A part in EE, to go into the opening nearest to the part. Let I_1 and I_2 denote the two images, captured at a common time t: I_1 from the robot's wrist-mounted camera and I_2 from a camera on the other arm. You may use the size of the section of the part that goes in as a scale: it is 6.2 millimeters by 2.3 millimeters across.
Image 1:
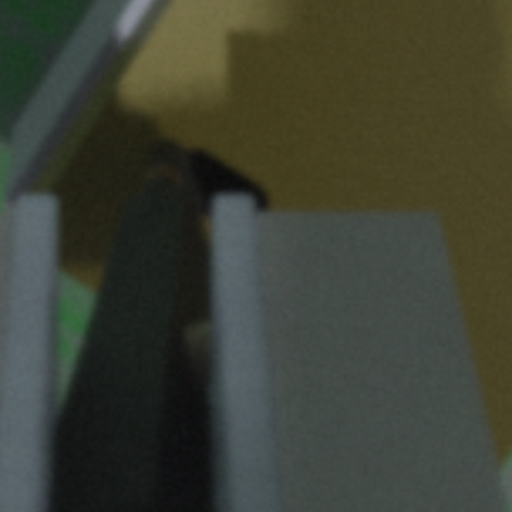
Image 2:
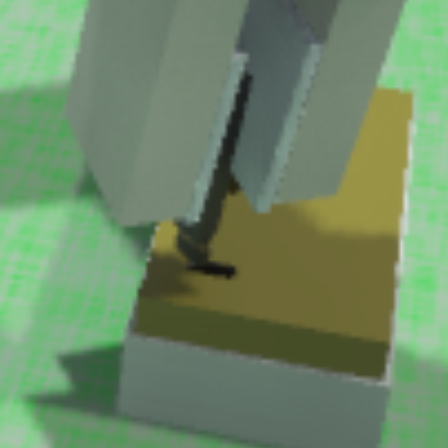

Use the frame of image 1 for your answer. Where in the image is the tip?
(177, 177)
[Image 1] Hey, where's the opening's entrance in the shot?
(218, 190)
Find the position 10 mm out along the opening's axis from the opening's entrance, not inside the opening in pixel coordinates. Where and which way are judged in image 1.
(225, 258)
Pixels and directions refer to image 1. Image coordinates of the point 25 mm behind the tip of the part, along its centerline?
(142, 439)
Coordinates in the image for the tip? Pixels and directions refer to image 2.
(192, 254)
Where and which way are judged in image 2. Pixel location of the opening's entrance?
(212, 268)
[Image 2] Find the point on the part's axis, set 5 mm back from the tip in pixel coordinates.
(194, 230)
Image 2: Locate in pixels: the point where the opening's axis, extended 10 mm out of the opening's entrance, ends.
(219, 212)
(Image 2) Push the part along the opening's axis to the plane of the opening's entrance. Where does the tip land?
(190, 265)
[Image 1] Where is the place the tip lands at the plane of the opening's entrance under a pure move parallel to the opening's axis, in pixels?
(177, 166)
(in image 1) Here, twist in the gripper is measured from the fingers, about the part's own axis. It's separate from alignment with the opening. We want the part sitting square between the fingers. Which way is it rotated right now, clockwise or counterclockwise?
Right now it's rotated counterclockwise, by 20°.
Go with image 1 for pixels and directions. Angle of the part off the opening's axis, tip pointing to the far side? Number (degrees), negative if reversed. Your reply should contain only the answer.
-8
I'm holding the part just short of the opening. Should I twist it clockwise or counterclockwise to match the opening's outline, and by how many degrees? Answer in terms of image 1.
Counterclockwise, 38 degrees.
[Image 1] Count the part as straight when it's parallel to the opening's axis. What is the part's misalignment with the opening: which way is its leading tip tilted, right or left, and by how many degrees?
Right, 6 degrees
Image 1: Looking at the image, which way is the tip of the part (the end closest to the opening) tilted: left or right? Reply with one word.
right
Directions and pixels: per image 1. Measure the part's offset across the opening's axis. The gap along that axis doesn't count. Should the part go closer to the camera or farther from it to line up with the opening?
Farther
